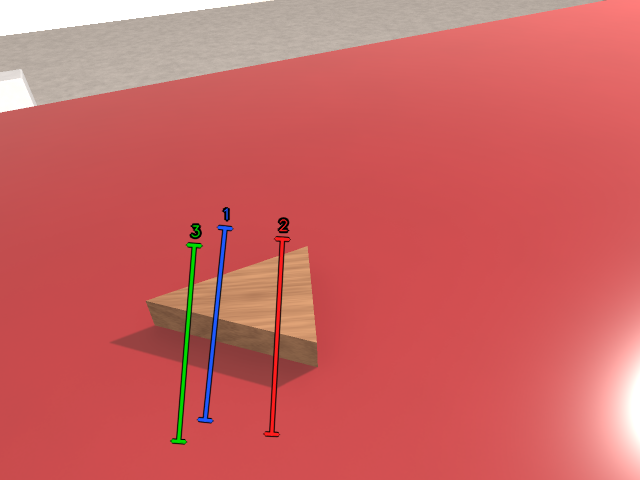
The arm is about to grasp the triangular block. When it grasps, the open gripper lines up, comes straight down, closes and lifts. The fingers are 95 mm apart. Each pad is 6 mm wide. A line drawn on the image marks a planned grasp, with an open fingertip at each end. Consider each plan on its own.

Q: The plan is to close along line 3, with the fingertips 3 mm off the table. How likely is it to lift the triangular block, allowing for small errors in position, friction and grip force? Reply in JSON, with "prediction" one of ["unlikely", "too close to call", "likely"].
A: {"prediction": "likely"}

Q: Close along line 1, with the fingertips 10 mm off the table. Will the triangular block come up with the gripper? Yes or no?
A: Yes
